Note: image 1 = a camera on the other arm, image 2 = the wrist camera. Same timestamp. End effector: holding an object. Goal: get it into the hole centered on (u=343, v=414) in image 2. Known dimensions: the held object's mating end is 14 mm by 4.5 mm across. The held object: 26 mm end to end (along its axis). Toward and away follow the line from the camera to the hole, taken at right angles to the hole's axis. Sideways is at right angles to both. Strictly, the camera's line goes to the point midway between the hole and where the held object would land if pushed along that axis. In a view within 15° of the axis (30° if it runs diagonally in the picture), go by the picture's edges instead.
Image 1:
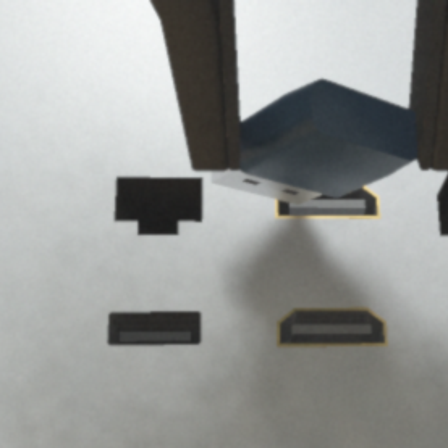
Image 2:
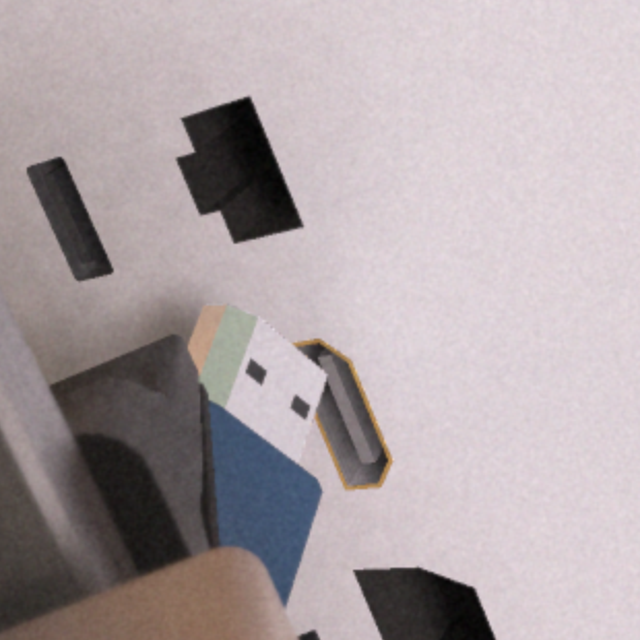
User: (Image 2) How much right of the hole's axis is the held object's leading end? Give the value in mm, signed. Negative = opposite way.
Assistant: -8.4
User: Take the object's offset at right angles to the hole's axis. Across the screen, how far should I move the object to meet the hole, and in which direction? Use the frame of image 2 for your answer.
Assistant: 8.4 mm to the right
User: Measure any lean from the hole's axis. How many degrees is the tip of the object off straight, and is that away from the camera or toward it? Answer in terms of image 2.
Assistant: 30°, toward the camera
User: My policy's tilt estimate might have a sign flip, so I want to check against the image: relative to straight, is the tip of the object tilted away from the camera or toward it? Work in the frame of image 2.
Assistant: The tip is tilted toward the camera.
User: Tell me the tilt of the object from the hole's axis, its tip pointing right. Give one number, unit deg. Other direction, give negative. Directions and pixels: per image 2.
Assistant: -18
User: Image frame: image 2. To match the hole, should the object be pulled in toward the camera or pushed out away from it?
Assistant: Pushed out
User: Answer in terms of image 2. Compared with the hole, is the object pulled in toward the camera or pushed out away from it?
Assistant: Pulled in
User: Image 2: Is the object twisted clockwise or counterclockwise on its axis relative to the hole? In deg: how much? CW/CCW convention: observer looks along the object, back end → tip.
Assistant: 1° counterclockwise
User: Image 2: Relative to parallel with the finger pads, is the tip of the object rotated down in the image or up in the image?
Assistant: up
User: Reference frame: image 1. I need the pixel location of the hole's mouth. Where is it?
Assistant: (327, 200)
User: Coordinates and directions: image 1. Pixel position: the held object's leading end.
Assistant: (255, 179)
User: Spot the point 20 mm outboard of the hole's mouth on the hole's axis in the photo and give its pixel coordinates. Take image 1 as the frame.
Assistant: (334, 118)
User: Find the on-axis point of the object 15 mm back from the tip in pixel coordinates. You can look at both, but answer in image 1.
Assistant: (315, 148)
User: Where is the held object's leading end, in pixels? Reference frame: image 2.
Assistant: (274, 344)
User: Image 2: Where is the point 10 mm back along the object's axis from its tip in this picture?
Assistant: (236, 451)
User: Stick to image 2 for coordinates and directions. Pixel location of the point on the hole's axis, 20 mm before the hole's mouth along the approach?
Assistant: (249, 547)
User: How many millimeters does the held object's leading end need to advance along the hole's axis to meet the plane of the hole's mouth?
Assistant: 5.7 mm
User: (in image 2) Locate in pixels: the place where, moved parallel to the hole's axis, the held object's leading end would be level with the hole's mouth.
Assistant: (300, 314)
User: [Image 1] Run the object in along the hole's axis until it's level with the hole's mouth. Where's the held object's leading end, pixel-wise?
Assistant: (256, 200)
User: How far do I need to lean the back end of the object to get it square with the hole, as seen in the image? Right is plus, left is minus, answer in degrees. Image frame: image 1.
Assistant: -32°
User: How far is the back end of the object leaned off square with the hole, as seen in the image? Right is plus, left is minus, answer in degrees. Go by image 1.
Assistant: 32°
